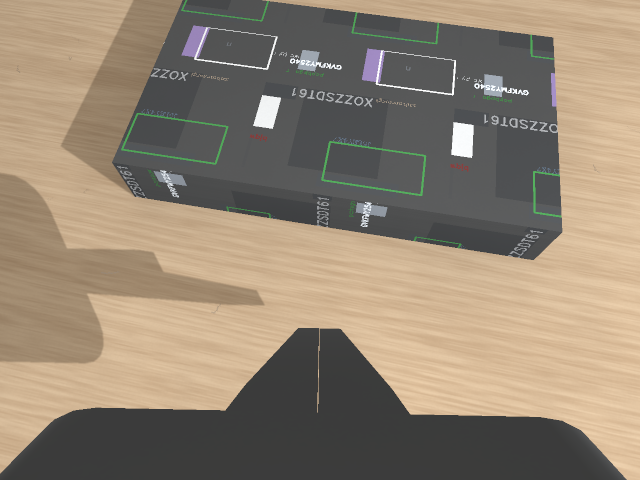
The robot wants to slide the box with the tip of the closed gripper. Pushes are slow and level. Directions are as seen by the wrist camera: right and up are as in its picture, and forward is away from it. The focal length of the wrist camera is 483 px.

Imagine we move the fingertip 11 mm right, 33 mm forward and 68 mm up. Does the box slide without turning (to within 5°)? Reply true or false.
true
